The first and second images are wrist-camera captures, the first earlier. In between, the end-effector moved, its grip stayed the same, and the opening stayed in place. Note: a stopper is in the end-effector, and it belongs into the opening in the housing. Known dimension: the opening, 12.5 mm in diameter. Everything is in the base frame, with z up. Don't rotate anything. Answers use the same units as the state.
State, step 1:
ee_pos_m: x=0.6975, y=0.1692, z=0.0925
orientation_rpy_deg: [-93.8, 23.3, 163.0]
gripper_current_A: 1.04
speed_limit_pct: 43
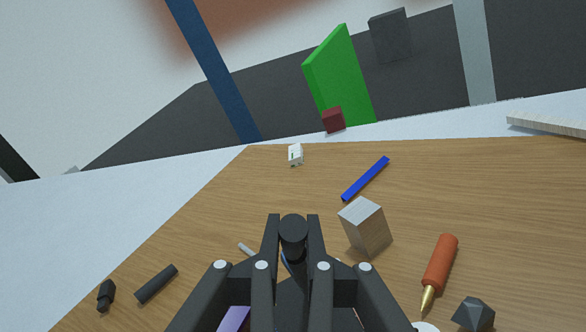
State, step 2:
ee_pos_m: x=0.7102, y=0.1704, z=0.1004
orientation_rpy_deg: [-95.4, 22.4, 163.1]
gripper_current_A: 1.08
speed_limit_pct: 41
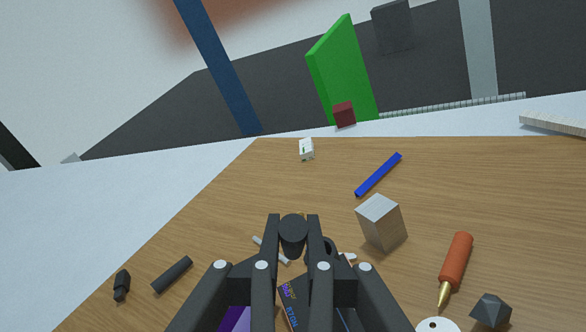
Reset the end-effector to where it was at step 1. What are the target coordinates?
x=0.6975, y=0.1692, z=0.0925
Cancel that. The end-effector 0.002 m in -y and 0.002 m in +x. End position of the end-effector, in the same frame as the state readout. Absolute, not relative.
x=0.7122, y=0.1684, z=0.1004
